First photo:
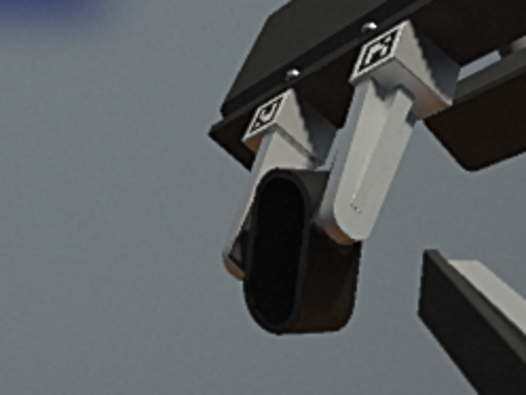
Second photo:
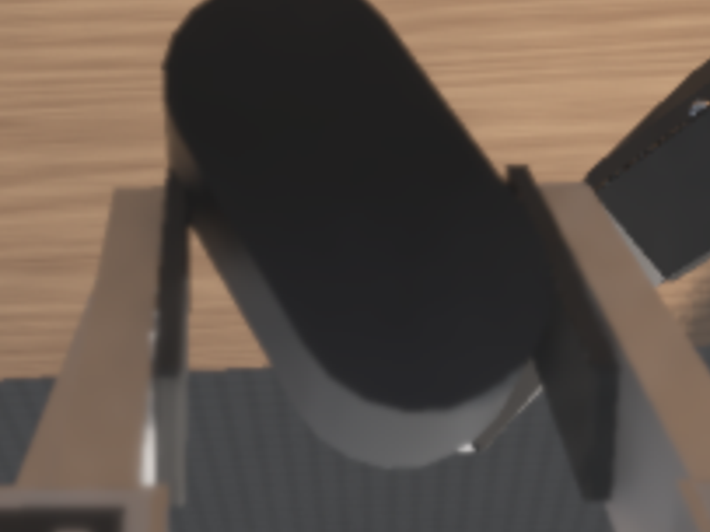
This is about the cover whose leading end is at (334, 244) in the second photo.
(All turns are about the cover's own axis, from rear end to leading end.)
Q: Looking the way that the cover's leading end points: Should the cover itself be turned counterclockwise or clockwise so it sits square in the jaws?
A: Clockwise
